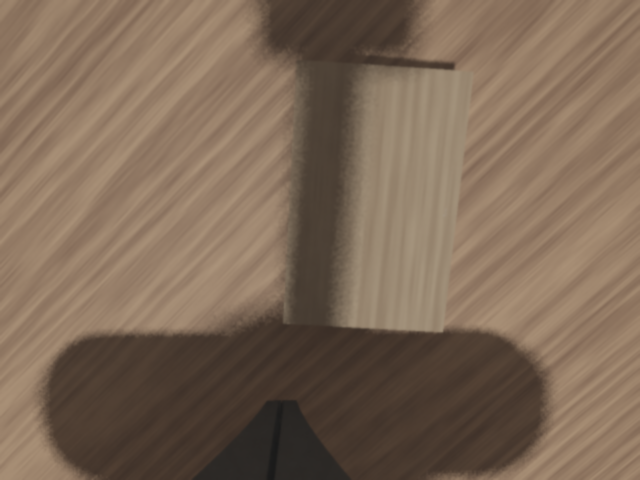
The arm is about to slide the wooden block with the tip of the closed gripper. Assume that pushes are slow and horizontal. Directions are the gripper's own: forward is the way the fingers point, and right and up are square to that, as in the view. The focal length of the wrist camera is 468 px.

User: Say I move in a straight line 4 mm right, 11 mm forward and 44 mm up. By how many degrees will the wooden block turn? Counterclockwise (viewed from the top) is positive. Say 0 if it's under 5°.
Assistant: -11

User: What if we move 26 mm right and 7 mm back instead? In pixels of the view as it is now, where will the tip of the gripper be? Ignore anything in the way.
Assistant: (373, 425)

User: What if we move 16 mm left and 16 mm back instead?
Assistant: (217, 454)
